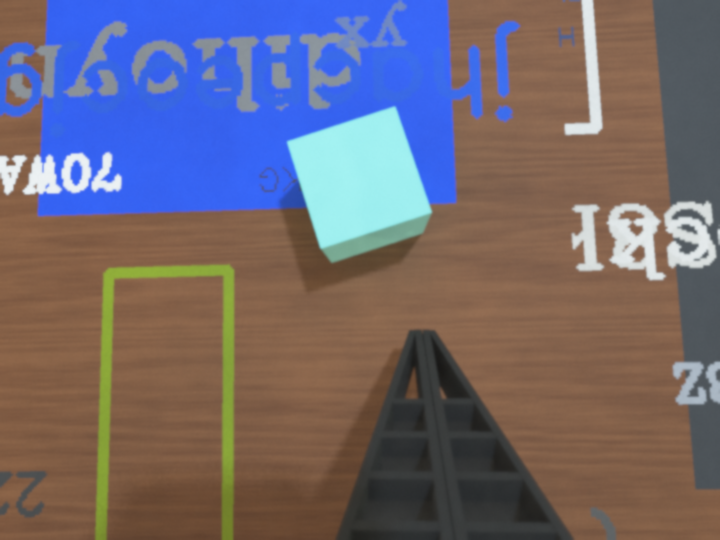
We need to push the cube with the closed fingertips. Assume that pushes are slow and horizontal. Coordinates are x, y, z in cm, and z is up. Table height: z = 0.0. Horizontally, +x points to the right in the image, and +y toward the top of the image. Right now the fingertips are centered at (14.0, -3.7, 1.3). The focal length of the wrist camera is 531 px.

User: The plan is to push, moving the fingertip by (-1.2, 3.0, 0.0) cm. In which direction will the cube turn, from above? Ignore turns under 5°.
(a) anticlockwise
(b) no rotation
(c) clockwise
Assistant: b
